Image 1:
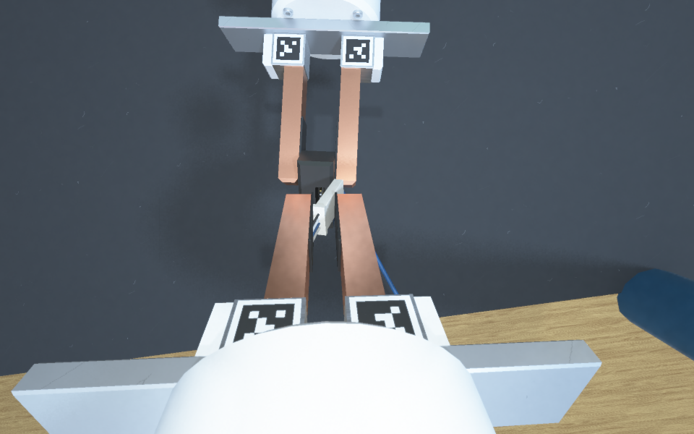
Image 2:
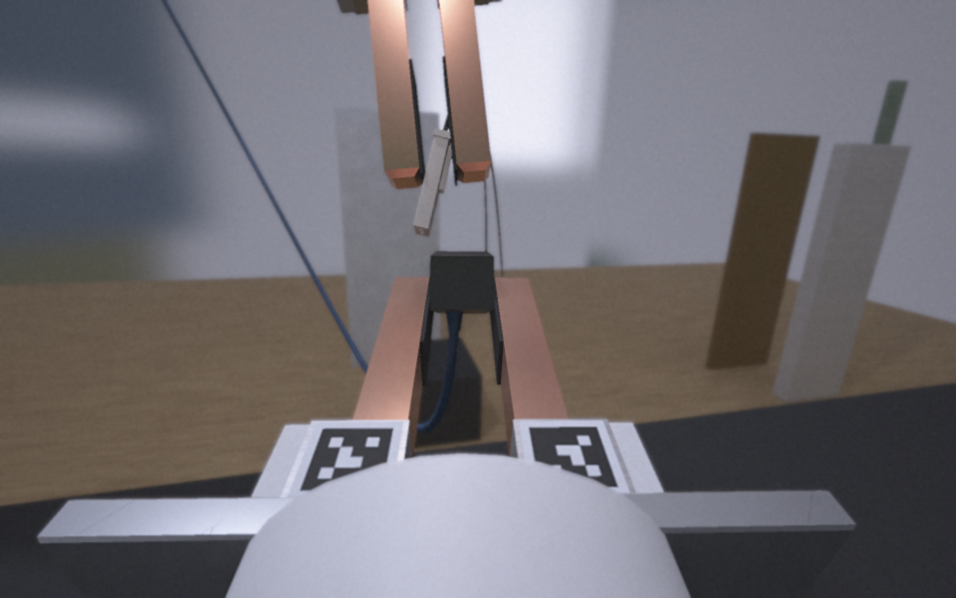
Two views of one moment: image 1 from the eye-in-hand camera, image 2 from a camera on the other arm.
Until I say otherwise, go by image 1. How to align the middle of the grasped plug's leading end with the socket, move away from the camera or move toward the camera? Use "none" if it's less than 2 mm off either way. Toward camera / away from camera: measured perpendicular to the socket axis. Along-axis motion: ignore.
away

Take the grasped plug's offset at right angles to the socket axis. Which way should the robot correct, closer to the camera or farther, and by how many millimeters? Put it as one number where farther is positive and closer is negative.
+9.7 mm

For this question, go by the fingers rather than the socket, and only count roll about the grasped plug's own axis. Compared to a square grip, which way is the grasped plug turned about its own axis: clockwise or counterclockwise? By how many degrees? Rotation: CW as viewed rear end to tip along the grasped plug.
3 degrees counterclockwise

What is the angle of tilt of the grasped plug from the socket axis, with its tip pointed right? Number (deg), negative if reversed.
12

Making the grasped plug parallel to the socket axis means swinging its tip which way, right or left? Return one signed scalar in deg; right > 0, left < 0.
-12

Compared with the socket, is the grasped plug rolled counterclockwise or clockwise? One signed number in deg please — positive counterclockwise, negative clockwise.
3

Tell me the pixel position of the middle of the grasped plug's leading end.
[339, 190]

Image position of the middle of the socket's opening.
[320, 197]

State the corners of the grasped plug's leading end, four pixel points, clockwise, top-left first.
[333, 178], [343, 179], [344, 201], [334, 200]

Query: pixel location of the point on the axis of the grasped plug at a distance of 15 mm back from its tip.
[329, 204]

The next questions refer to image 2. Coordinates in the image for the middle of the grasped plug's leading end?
[421, 232]

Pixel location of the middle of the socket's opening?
[454, 260]

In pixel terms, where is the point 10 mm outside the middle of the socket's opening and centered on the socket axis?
[455, 228]

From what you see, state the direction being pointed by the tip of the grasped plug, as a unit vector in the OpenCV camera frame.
[-0.21, 0.97, -0.07]

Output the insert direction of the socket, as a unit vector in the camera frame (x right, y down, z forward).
[0.00, 1.00, -0.07]

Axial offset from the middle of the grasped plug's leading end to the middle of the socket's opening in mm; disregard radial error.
7.1 mm

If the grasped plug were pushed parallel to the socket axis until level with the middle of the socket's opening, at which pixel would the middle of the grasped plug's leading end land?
[421, 255]

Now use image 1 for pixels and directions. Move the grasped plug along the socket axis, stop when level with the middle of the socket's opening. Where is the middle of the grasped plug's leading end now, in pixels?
[340, 183]
